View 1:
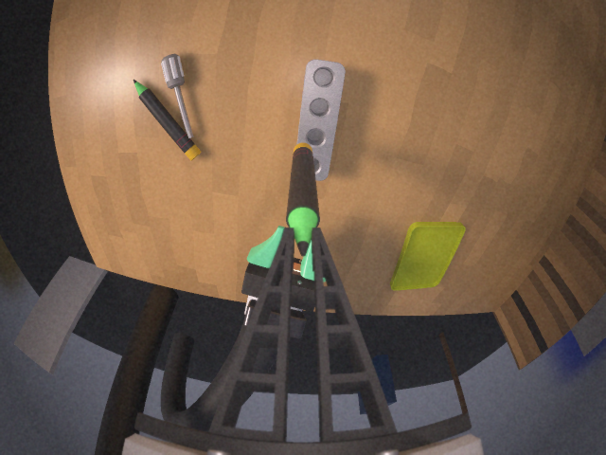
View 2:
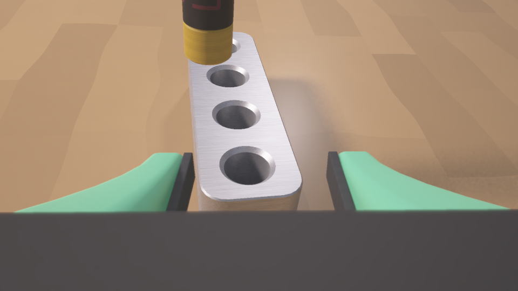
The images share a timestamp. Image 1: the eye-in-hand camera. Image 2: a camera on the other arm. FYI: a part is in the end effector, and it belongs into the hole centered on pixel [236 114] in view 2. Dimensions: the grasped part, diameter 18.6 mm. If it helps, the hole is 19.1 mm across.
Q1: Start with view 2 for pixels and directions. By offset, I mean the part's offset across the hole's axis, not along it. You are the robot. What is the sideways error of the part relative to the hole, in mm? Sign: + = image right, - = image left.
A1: -12.7 mm
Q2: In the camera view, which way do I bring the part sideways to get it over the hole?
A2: To the right
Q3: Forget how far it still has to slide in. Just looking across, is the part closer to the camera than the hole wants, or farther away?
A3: closer
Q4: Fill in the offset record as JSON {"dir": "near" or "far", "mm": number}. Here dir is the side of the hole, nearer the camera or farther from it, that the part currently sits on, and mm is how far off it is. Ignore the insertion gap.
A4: {"dir": "near", "mm": 7.7}
